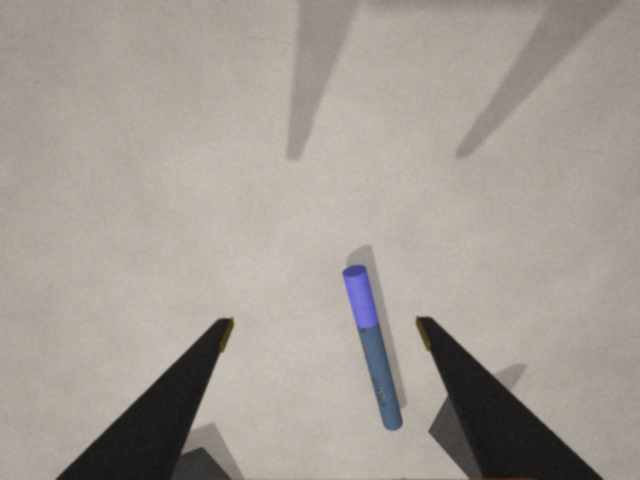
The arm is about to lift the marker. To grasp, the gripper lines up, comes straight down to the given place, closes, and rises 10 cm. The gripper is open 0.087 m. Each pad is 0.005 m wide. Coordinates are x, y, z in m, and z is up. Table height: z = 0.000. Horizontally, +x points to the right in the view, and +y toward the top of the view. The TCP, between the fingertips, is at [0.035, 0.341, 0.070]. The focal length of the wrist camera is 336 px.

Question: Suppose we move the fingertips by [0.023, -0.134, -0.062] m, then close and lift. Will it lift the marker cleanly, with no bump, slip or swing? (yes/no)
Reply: yes
